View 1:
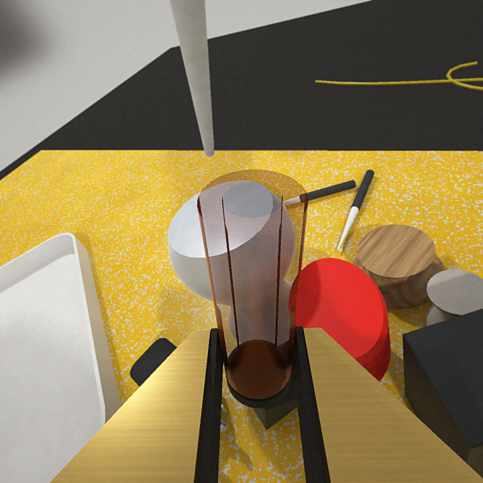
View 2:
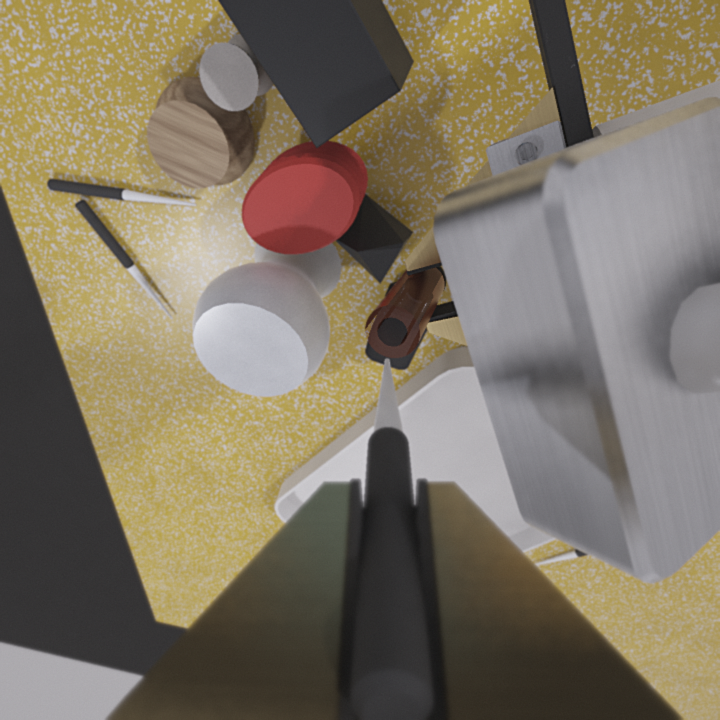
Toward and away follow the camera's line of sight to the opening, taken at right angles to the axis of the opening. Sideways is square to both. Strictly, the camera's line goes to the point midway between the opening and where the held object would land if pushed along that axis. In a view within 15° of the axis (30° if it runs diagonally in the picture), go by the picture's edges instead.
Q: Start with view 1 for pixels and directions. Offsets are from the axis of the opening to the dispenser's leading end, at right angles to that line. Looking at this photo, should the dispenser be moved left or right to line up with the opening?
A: It should be moved right.

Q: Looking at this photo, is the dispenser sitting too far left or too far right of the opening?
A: It's sitting too far left.

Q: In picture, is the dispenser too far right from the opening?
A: No

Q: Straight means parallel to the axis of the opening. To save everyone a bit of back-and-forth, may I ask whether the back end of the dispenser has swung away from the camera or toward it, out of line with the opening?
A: Toward

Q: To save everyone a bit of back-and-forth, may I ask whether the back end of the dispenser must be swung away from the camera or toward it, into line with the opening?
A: Away

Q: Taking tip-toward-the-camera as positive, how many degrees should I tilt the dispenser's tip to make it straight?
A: 15 degrees

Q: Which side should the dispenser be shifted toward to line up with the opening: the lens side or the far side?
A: the lens side

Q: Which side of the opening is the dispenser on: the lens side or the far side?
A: the far side
